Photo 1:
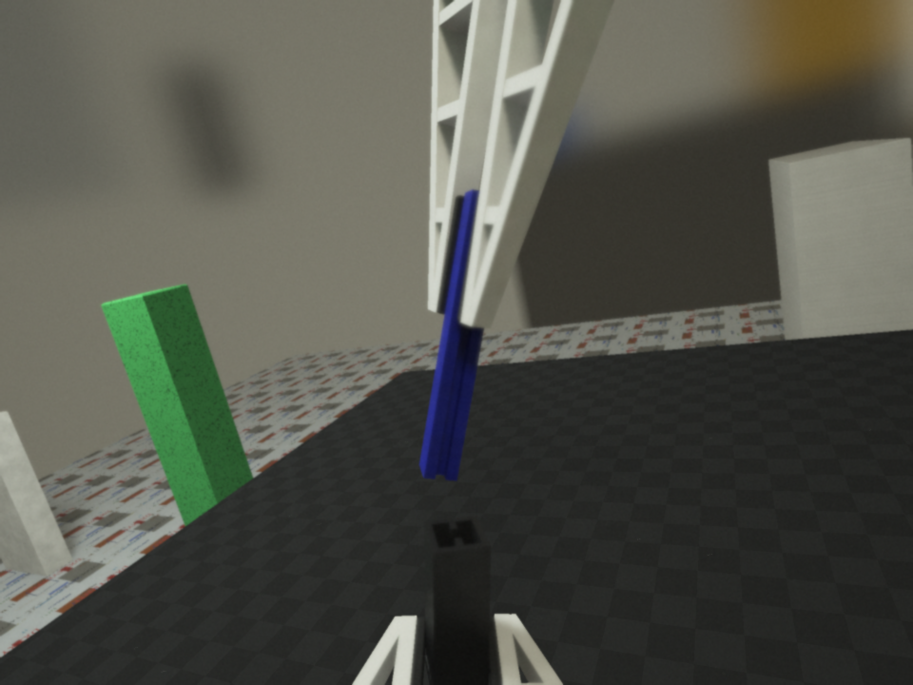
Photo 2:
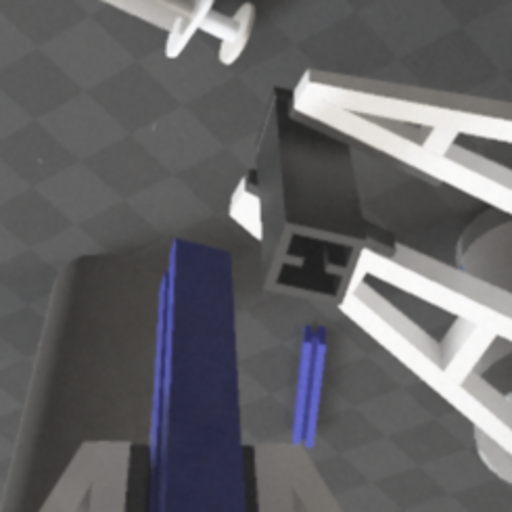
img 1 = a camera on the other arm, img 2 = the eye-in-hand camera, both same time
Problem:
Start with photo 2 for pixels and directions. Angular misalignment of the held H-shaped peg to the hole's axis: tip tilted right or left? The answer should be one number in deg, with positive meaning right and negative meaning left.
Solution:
-1
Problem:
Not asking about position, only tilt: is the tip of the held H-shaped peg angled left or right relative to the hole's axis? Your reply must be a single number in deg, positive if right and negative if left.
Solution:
-1
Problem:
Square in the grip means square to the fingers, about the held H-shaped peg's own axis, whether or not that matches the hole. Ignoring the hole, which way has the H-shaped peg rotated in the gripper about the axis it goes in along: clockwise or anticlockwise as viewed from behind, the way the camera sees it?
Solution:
clockwise
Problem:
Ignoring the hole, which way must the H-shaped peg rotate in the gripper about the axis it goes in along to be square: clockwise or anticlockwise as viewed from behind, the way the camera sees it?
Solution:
anticlockwise
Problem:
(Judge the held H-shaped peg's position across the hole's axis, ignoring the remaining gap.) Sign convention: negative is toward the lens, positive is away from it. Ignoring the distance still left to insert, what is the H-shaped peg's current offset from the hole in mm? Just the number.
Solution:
-4.3
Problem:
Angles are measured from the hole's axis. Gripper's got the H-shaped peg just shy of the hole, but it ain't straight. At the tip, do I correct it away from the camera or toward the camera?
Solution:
Toward
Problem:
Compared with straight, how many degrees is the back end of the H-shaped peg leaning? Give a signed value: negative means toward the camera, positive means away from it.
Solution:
-10°
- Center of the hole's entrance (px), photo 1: (456, 533)
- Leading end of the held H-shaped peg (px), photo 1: (437, 472)
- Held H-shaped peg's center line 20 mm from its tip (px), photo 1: (452, 389)
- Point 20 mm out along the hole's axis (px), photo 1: (456, 441)
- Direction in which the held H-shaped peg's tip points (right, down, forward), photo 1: [-0.17, 0.98, 0.14]
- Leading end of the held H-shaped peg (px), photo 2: (195, 270)
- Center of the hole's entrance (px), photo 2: (314, 265)
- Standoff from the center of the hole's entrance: 5.5 mm
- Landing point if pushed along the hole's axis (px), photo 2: (196, 243)
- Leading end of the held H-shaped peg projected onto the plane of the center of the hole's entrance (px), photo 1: (437, 494)
